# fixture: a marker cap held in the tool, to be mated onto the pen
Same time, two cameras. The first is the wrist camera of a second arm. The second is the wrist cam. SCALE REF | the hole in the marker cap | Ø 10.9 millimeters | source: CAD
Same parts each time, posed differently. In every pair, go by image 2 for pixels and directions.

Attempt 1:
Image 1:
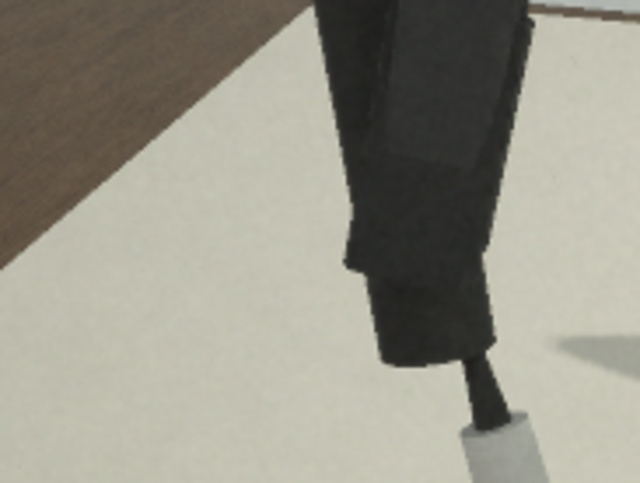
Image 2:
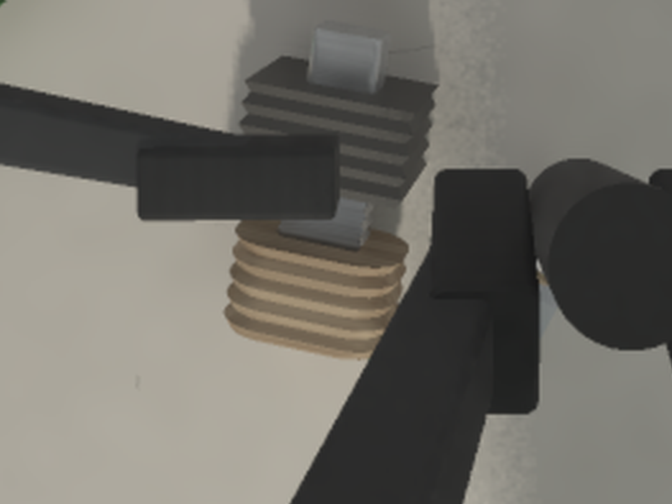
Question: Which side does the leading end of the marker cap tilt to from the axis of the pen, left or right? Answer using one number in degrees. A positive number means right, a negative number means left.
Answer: 0
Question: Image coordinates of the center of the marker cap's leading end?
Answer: (578, 214)
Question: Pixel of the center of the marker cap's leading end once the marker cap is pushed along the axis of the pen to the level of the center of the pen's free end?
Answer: (577, 214)
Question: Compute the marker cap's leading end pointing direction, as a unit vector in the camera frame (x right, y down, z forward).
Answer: [0.01, 0.08, 1.00]
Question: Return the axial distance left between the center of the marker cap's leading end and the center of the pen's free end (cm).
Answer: 0.12

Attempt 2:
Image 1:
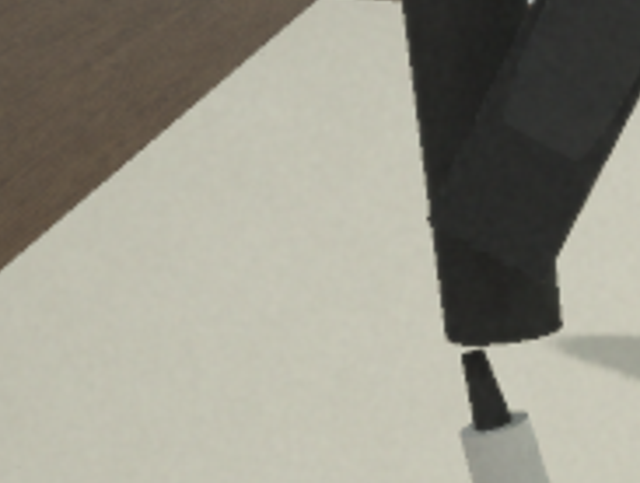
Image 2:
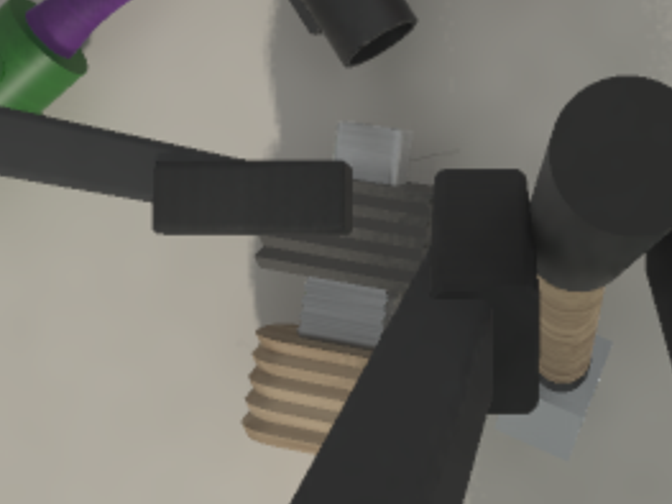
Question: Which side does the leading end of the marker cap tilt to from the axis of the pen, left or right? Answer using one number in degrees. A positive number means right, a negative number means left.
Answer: -4
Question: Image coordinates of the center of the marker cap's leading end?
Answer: (577, 235)
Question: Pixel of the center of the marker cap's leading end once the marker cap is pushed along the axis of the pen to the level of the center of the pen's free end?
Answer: (577, 238)
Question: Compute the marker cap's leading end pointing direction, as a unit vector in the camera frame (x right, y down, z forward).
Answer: [0.00, 0.30, 0.95]
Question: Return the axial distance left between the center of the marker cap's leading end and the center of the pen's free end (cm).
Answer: 0.13

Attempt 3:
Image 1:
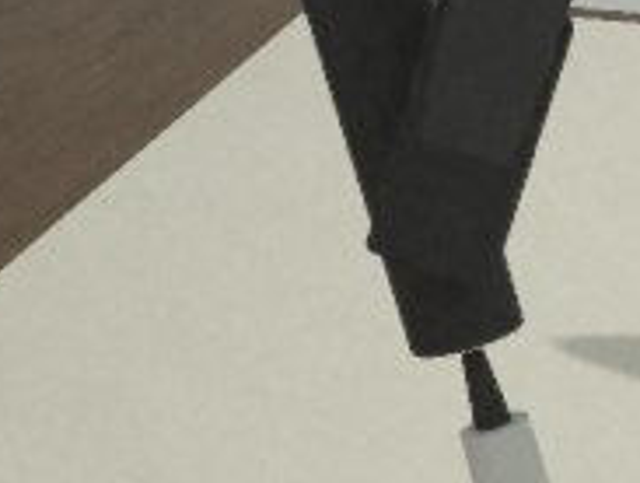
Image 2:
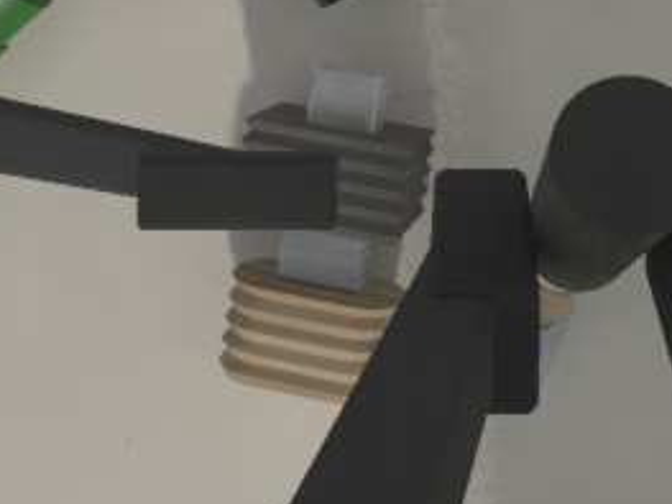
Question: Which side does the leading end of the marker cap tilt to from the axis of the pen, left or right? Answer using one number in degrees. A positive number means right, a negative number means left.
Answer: 0
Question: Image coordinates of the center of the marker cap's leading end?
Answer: (577, 235)
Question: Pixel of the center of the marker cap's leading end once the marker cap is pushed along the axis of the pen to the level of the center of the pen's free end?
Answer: (576, 237)
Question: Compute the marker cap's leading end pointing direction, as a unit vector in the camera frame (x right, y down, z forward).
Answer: [0.00, 0.30, 0.95]
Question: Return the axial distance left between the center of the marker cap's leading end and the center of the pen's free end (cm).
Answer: 0.18
